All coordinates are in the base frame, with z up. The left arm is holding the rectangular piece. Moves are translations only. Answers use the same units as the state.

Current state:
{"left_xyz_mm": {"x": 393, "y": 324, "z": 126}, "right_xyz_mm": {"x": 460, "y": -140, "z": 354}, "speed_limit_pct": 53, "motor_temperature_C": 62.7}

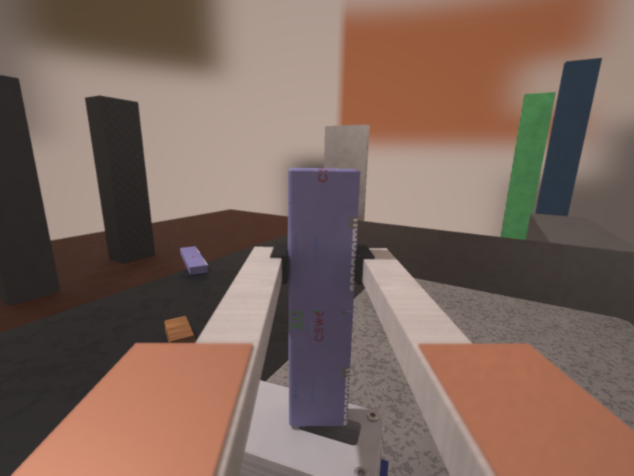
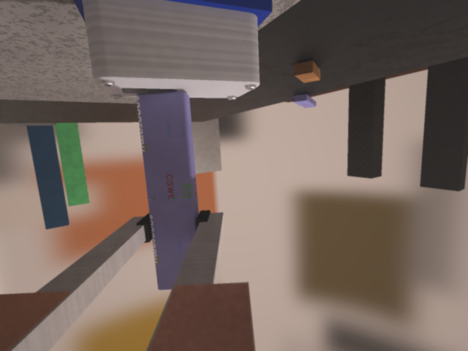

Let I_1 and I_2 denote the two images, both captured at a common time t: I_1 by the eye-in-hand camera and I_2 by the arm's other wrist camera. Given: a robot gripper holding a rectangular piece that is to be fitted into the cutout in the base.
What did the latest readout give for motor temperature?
62.7 C
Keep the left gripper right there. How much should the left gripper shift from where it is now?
{"x": 0, "y": 0, "z": 0}
